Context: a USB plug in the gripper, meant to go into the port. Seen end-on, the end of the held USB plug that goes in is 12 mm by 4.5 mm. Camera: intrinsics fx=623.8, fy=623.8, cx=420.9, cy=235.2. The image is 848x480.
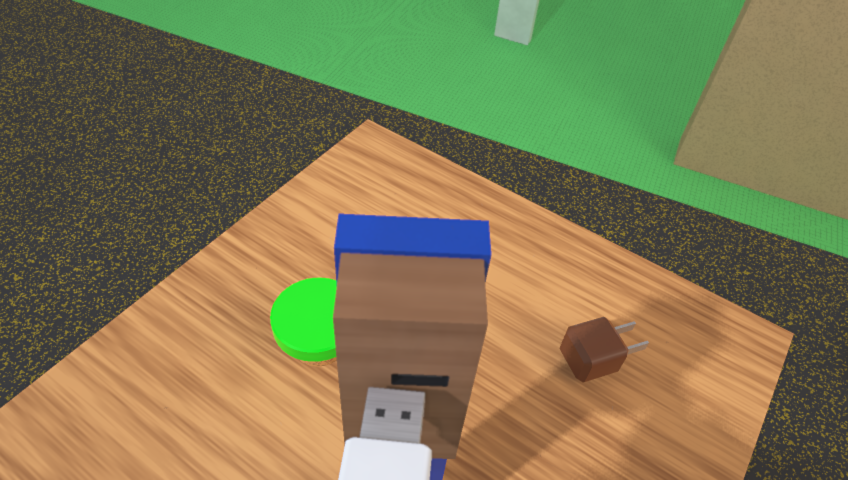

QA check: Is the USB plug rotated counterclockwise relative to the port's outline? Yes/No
Yes

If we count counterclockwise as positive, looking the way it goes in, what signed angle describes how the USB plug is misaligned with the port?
3°

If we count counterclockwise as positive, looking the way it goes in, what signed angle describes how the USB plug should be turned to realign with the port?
-3°

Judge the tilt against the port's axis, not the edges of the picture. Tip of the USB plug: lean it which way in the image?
Left

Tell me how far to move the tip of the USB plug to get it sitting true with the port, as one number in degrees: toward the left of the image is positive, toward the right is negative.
5°

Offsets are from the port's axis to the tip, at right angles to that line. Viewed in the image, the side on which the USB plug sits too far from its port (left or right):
Left
